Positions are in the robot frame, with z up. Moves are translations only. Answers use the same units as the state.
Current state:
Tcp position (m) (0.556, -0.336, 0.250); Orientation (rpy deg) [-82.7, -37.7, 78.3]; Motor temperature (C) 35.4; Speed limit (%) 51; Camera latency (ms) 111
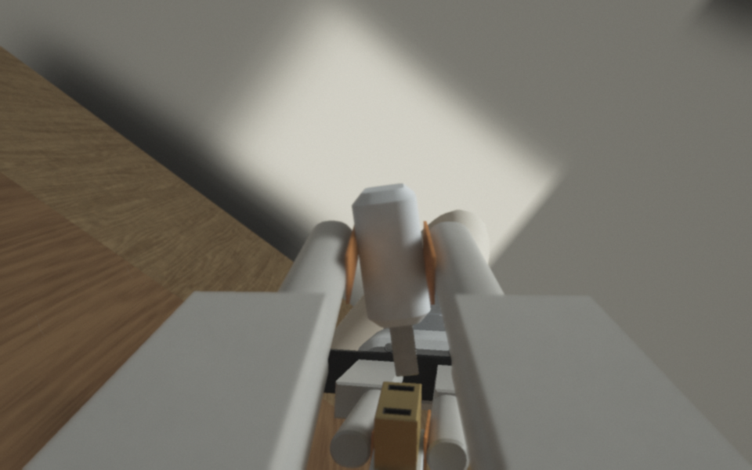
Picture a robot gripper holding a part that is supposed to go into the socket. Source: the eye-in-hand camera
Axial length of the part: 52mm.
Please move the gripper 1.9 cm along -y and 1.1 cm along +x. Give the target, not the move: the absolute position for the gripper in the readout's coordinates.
(0.567, -0.355, 0.250)
